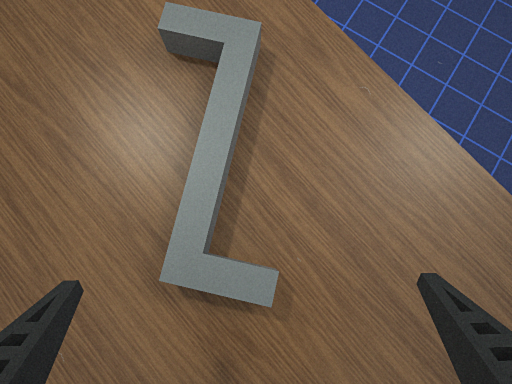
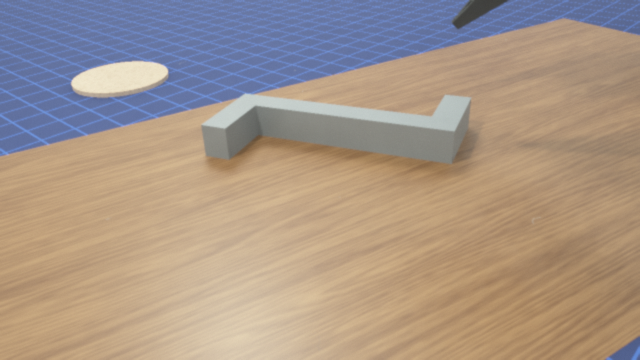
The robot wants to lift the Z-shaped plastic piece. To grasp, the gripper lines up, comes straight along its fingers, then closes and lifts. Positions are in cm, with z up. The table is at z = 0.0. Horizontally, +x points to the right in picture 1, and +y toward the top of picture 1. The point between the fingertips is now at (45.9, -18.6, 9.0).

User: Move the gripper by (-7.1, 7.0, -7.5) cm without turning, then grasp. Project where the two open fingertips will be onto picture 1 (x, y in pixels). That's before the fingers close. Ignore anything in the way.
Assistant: (38, 144) and (220, 142)

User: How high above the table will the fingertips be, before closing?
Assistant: 1.5 cm

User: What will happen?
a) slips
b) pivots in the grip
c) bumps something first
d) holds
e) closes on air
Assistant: c

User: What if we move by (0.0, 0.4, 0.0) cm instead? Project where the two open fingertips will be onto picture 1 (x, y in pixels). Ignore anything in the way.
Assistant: (82, 271) and (417, 264)

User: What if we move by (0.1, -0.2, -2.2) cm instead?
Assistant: (115, 283) and (392, 278)

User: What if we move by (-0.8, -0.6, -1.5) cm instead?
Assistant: (79, 299) and (377, 292)

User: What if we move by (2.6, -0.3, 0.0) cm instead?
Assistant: (166, 294) and (502, 287)

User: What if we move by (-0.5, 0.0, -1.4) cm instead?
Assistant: (87, 280) and (383, 274)
